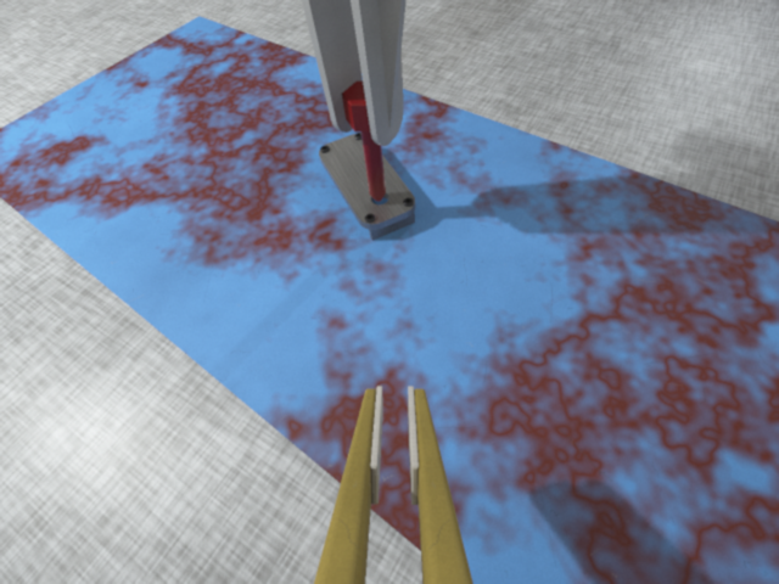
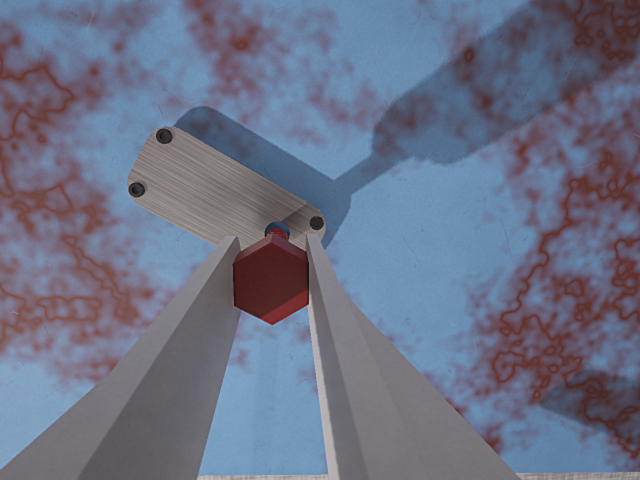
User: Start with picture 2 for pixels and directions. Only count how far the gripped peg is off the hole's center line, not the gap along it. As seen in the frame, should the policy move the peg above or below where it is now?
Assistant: Above
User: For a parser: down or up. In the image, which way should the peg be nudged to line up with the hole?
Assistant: up
